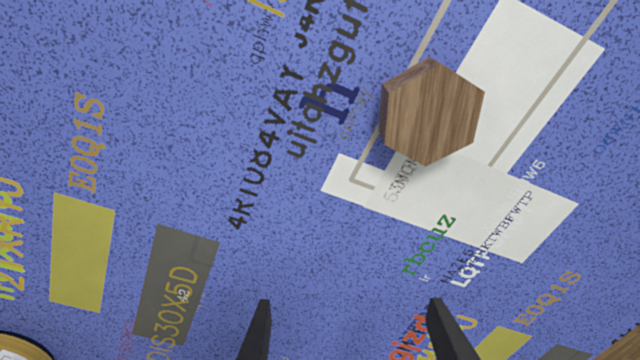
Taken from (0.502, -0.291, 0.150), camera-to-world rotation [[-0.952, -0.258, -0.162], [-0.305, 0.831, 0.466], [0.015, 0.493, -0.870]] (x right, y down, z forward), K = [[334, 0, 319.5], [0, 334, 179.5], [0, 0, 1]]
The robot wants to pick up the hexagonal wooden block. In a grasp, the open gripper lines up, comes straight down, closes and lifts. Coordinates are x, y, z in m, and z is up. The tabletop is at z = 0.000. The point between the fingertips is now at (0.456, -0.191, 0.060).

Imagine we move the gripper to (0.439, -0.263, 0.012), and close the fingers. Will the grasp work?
Yes
